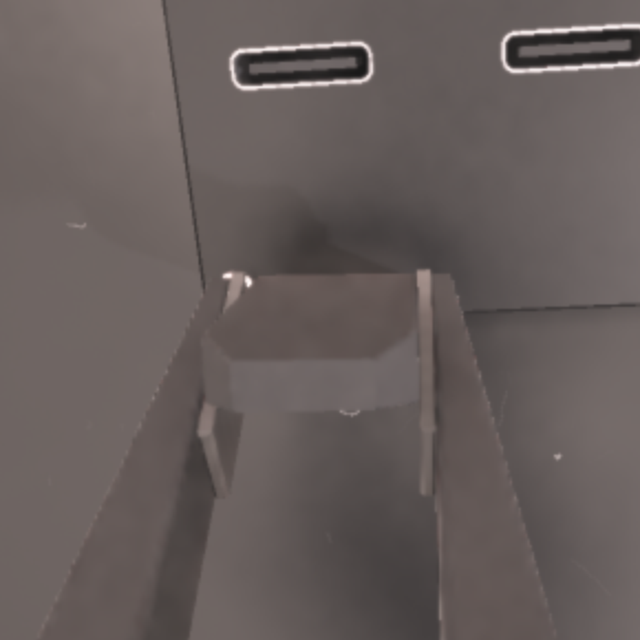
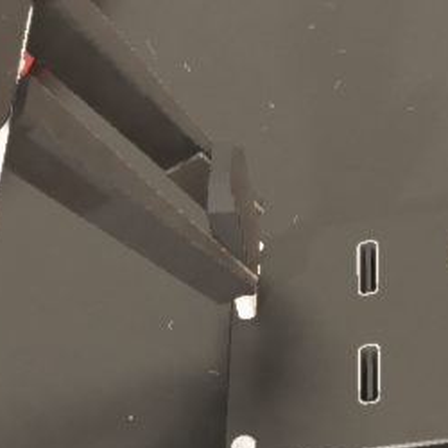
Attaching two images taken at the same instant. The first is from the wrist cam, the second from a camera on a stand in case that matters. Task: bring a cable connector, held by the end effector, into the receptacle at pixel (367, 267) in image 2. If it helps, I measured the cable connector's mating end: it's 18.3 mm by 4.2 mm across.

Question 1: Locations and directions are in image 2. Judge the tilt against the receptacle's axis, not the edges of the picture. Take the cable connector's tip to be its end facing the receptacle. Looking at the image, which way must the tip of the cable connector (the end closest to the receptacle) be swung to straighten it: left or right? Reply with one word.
right

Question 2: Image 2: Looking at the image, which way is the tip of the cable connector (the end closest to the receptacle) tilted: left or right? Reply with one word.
left

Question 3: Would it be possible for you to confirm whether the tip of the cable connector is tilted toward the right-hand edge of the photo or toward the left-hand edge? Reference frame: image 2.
It is tilted toward the left-hand edge.

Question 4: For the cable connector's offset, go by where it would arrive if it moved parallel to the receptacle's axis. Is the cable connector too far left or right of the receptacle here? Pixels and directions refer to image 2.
left

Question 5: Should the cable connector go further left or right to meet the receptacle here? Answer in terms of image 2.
right

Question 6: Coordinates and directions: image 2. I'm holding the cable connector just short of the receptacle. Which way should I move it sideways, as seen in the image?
Right.

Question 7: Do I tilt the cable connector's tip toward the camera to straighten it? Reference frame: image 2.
Yes.

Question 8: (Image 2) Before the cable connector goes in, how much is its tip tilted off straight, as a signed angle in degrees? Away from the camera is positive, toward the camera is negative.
+4°

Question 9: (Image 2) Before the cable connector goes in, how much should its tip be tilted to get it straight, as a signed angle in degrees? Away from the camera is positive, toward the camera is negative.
-4°

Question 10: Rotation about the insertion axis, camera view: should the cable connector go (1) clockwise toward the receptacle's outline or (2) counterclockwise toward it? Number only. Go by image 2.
2

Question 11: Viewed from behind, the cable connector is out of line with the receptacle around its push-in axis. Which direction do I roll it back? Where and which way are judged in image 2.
Counterclockwise

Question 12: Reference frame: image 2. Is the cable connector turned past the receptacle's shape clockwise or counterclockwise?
clockwise
